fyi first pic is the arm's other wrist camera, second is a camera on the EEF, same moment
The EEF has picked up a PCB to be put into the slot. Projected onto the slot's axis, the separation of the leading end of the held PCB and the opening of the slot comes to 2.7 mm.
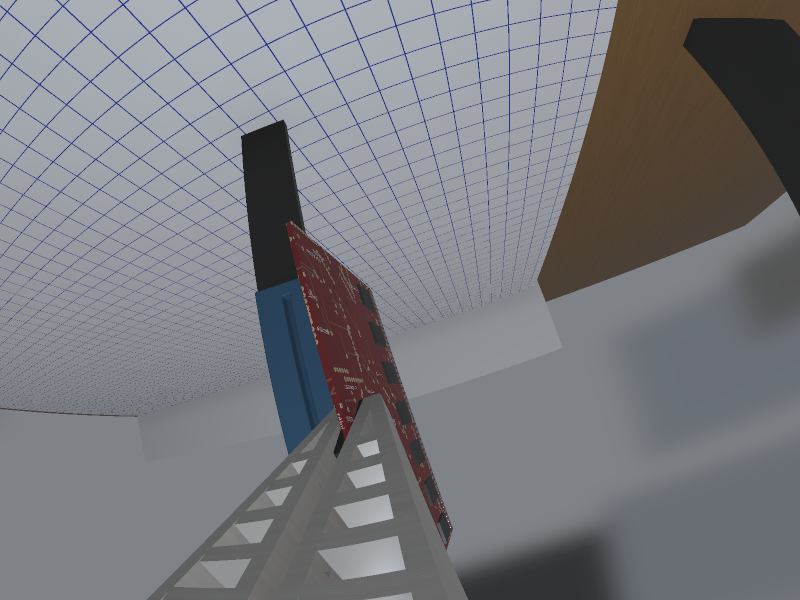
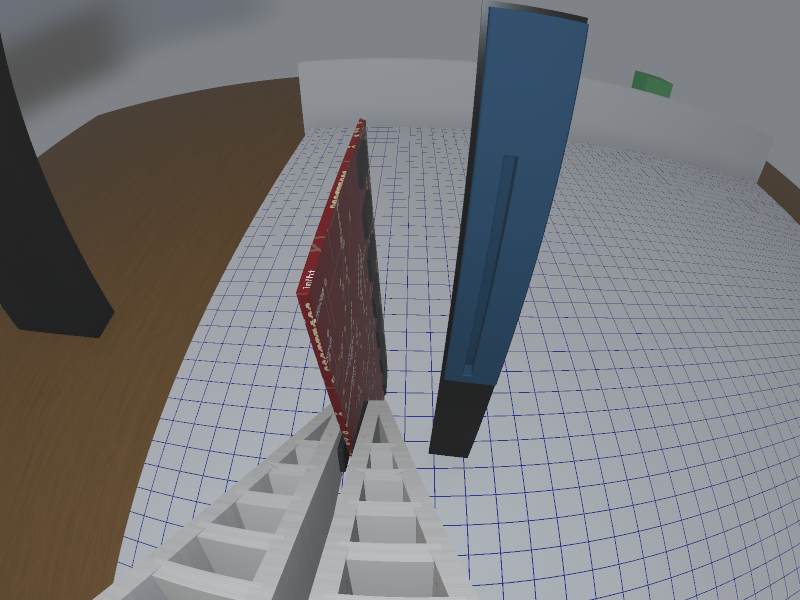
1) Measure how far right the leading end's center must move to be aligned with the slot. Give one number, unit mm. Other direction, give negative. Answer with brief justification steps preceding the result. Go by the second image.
Leading end at [375, 263], slot at [485, 292]
Gap along the axis ≈ 2.7 mm
Pushed straight in, it lands at [377, 258]
Its miss has a component of 113.3 px left
Scale that way ≈ 2.96 px/mm
Offset = 113.3 / 2.96 = 38.3 mm
=> 38.3

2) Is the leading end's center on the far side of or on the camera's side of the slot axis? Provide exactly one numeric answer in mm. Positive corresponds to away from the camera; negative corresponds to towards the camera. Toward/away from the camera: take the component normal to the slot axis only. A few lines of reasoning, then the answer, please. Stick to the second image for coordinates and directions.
The second image: leading end at [375, 263], slot at [485, 292]
The first image: leading end at [408, 409], slot at [311, 411]
Let g be the gap along the axis, d the offset away from the second image's camera, and s the offset to the right in the second image
s ≈ -38.3 mm
In the second image it looks -9.3 mm out along the axis: 0.68 g + 0.72 d + 0.15 s = -9.3
In the first image it looks -0.6 mm across the axis (down is positive): -0.98 d + 0.2 s = -0.6
Solving: g = 2.4 mm, d = -7.2 mm
=> -7.2

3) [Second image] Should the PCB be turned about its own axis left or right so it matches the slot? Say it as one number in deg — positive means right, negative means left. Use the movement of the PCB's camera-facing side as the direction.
2

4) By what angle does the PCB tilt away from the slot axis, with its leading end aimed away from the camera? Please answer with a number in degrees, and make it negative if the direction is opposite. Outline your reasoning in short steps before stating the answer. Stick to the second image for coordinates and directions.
If it were straight, the PCB would be seen about 41° from end-on
It's seen about 39° from end-on
Its tail end leans 41 - 39 = 2° towards the camera, so its leading end points away from the camera
=> 2

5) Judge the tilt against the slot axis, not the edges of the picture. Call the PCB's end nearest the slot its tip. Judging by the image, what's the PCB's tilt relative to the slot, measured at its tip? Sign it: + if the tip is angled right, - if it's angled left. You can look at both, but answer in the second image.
-8°

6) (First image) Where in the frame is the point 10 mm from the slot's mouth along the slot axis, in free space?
[302, 410]

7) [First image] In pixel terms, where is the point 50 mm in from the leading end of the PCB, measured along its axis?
[368, 418]

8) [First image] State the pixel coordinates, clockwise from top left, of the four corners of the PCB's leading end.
[369, 296], [373, 295], [450, 522], [446, 523]

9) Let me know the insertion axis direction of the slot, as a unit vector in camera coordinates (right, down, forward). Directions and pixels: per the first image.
[0.08, 0.27, 0.96]

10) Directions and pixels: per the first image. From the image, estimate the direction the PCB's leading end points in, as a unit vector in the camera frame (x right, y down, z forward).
[0.21, 0.21, 0.95]

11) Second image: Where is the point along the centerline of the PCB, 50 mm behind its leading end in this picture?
[361, 394]

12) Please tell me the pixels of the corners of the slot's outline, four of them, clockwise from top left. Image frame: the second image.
[504, 157], [518, 159], [471, 375], [462, 374]

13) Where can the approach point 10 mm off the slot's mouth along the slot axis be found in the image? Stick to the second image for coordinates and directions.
[485, 313]

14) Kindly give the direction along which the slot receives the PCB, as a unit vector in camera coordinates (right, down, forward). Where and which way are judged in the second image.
[0.15, -0.70, 0.70]

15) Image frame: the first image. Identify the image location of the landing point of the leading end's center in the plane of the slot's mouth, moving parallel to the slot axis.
[409, 409]
